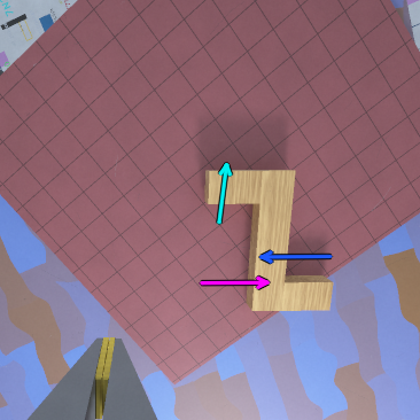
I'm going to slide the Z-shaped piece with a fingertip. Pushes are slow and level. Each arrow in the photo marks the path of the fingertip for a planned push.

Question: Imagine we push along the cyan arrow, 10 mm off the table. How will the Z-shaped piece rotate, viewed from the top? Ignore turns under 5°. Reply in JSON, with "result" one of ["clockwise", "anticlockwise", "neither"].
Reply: {"result": "clockwise"}
